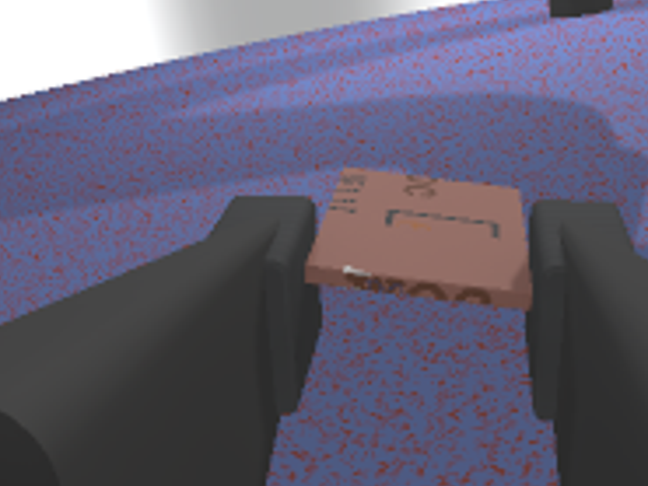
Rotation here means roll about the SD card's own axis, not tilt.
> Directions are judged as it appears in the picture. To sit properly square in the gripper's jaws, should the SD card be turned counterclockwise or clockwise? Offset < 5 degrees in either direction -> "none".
counterclockwise
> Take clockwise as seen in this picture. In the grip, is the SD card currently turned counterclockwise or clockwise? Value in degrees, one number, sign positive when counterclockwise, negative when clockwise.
-6.7
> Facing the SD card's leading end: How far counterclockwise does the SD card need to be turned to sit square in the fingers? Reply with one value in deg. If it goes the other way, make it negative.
-6.7
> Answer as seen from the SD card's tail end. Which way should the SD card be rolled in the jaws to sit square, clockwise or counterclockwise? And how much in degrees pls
6.7 degrees counterclockwise
